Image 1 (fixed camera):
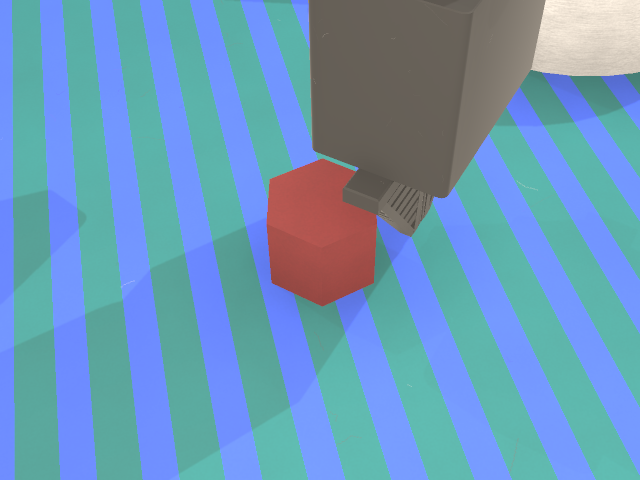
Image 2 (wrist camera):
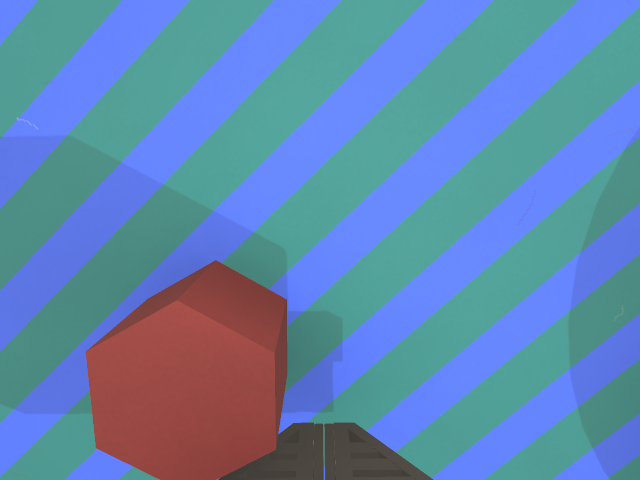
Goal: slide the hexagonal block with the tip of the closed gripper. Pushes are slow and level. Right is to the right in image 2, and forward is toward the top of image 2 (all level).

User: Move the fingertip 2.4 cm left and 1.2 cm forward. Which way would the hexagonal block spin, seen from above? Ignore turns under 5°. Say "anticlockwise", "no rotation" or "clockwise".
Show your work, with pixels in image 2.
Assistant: The push goes from [323, 430] to [222, 384].
In image 2, it goes mostly left.
The center of mass is at [203, 364]. Projected to the push's height, it's at [212, 348].
The push's line passes below the center of mass.
Pushing left, below the center of mass, turns it clockwise.
Answer: clockwise
